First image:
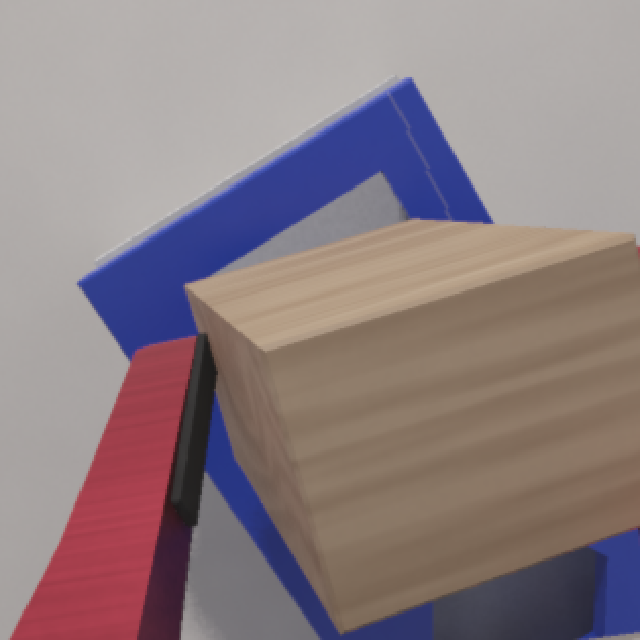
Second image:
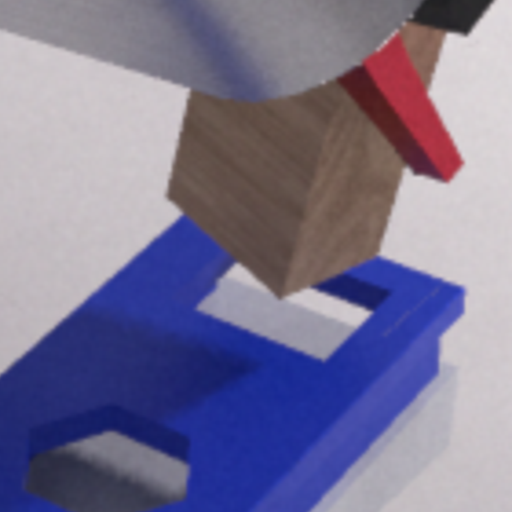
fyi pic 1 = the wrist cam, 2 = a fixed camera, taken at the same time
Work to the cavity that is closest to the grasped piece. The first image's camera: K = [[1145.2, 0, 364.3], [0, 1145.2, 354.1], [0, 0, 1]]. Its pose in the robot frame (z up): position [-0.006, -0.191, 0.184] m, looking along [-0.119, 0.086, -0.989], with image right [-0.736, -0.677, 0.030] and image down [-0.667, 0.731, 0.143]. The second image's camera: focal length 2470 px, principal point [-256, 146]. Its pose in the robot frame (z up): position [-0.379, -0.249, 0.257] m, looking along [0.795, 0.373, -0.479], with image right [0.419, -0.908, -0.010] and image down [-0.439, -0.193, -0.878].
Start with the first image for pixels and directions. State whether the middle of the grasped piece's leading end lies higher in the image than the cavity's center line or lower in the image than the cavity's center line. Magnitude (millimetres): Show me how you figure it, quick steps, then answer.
Leading end at [324, 337], cavity at [330, 302]
Gap along the axis ≈ 13.6 mm
Pushed straight in, it lands at [318, 315]
Its miss has a component of 12.3 px down in the image
Scale that way ≈ 7.35 px/mm
Offset = 12.3 / 7.35 = 1.7 mm
Final answer: Lower, 1.7 mm
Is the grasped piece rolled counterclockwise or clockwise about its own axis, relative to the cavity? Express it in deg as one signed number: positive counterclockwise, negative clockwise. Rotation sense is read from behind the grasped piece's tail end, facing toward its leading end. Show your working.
Across its leading end, its midline runs from [209, 372] to [433, 304]
Matched to the cavity, that would run from [224, 403] to [421, 273]
So it's rolled about 17° clockwise
Final answer: -17
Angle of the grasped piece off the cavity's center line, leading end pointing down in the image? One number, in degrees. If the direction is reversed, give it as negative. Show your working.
Leading end at [324, 337]
50 mm back along its center line: [452, 411]
If it were straight, that would be at [357, 476]
The difference has a component of 59.3 px up in the image
At about 11.93 px/mm, that's 59.3 / 11.93 = 5.0 mm
Its tail end leans asin(5.0 / 50) = 6° that way, so its leading end points down in the image
Final answer: 6
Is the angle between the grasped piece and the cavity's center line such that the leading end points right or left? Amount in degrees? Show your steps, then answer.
Leading end at [324, 337]
50 mm back along its center line: [452, 411]
If it were straight, that would be at [357, 476]
The difference has a component of 96.2 px right
At about 12.43 px/mm, that's 96.2 / 12.43 = 7.7 mm
Its tail end leans asin(7.7 / 50) = 9° that way, so its leading end points left
Final answer: Left, 9 degrees
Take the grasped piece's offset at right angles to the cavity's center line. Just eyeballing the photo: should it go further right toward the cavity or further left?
It should go further right.
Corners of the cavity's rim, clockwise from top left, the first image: [189, 289], [382, 170], [467, 315], [280, 428]
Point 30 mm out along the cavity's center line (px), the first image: [346, 356]
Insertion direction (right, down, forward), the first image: [-0.09, -0.24, 0.97]
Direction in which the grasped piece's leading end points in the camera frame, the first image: [-0.24, -0.13, 0.96]
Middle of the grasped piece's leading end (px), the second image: [270, 227]
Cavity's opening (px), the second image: [280, 295]
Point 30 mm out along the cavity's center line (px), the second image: [287, 149]
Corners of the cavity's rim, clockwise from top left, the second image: [169, 298], [240, 234], [392, 291], [324, 360]
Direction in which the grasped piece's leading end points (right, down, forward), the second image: [-0.06, 0.76, 0.64]
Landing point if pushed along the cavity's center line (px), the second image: [267, 292]
